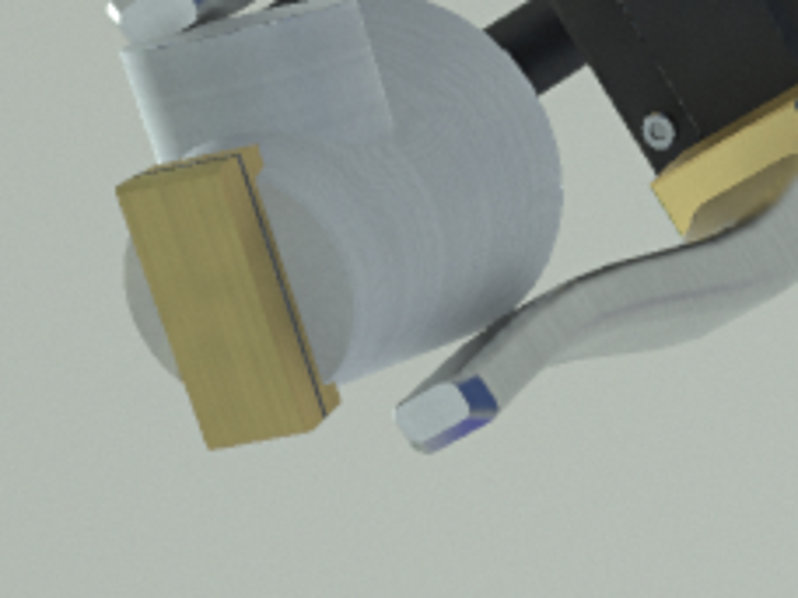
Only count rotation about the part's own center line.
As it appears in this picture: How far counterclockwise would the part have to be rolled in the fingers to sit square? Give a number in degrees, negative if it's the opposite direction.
+19
